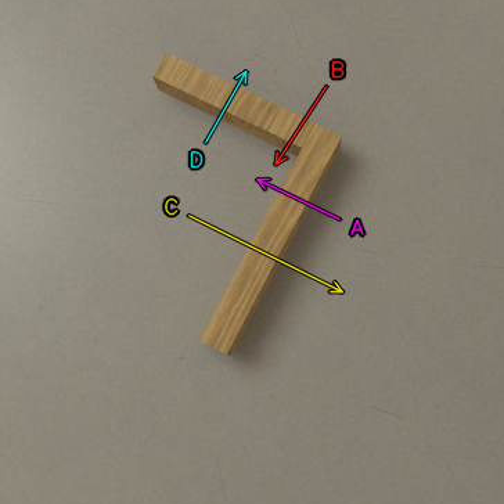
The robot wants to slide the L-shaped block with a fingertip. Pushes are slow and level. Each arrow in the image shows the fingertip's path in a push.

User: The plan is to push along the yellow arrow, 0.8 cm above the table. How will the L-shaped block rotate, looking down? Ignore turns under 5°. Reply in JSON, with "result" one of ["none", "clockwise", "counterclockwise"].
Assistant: {"result": "counterclockwise"}
